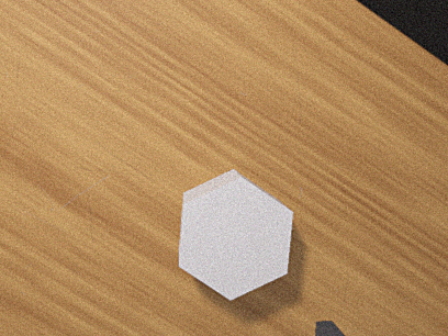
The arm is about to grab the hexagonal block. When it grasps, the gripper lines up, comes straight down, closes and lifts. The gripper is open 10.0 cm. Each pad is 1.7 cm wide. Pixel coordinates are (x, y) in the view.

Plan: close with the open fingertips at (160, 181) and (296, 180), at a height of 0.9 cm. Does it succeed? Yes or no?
No
